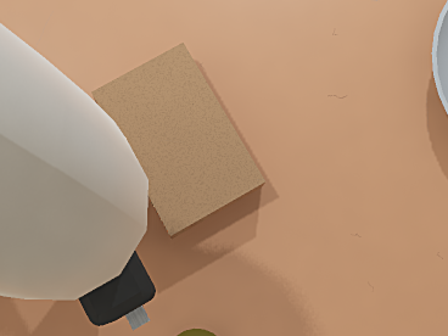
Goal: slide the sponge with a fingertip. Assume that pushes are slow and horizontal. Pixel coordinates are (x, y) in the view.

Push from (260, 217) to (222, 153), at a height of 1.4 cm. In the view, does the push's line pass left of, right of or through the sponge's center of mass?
Right of it

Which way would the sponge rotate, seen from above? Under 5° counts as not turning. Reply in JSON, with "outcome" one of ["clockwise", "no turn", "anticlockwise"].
{"outcome": "anticlockwise"}
